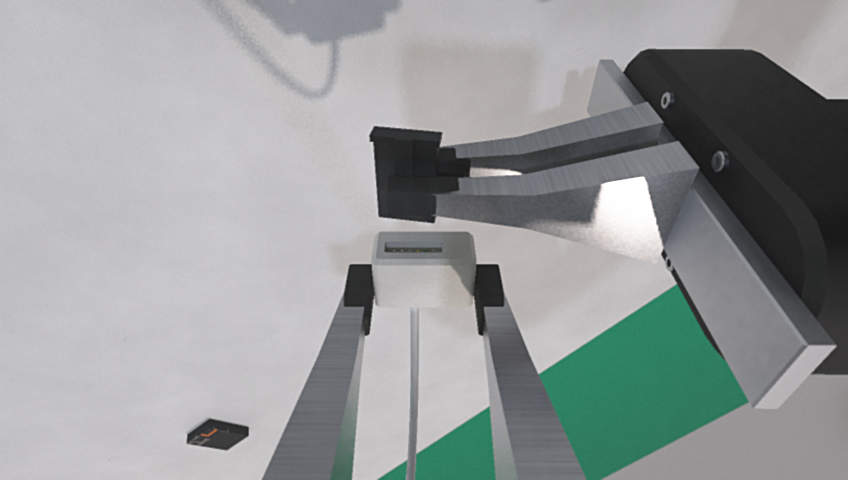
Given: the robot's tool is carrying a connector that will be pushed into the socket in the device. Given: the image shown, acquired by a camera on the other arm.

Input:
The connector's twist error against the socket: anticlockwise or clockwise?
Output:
The twist error is clockwise.
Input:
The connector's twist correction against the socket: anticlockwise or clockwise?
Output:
The twist correction is anticlockwise.
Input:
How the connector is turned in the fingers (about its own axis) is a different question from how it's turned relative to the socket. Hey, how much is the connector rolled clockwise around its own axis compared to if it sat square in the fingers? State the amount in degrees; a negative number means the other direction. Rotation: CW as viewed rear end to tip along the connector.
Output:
10
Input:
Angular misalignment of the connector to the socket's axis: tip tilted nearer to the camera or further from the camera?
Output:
further
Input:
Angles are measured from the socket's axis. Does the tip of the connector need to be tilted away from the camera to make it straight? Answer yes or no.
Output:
no
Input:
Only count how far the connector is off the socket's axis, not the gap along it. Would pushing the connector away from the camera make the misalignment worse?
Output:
Yes
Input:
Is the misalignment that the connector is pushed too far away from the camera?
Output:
Yes
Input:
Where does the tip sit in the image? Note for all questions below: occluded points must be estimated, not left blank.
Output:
[407, 216]
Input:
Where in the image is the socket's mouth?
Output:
[413, 246]
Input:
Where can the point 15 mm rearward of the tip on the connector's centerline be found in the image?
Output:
[406, 176]
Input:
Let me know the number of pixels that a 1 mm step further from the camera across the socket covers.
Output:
2.0
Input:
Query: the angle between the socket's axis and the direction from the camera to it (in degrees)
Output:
52
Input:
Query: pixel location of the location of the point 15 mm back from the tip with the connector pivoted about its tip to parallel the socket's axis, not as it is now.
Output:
[406, 174]
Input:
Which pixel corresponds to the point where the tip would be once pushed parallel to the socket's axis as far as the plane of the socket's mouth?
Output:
[408, 236]
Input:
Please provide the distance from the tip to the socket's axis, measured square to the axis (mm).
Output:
5.8
